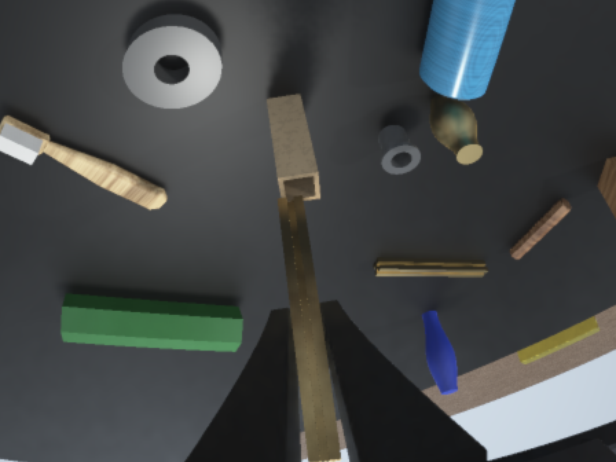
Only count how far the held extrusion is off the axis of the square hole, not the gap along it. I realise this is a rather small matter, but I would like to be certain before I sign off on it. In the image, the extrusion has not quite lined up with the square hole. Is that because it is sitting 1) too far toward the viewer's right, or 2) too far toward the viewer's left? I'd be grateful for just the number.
2

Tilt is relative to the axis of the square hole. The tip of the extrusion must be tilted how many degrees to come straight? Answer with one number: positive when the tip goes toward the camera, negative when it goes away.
-2°

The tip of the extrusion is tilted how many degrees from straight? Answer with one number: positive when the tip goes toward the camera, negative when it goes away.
+2°

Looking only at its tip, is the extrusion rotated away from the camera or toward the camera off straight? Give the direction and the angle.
Toward the camera, 2°

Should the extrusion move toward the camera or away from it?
toward
